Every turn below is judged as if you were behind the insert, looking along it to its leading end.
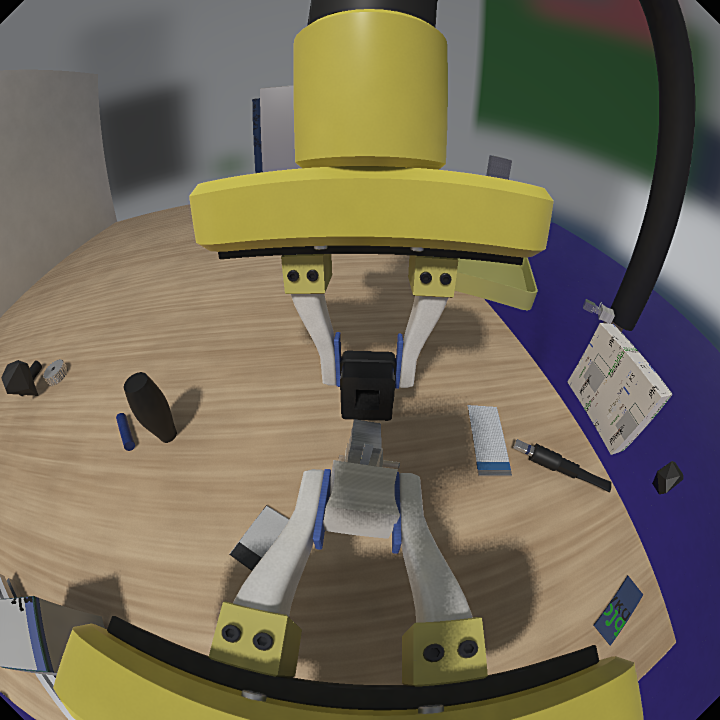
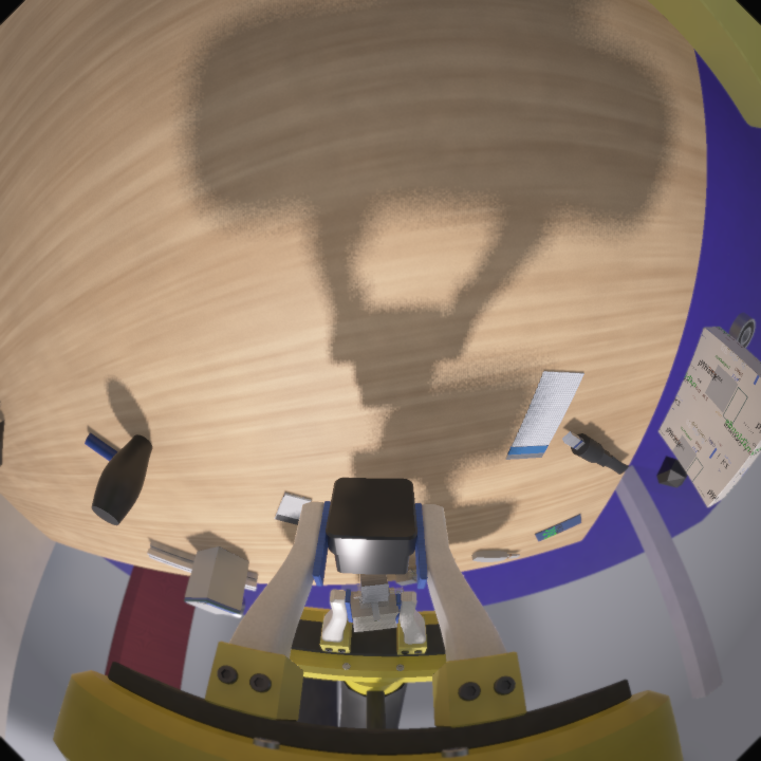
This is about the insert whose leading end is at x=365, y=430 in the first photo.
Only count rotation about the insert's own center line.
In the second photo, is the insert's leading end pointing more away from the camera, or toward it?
Toward
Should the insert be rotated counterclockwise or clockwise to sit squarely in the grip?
Counterclockwise
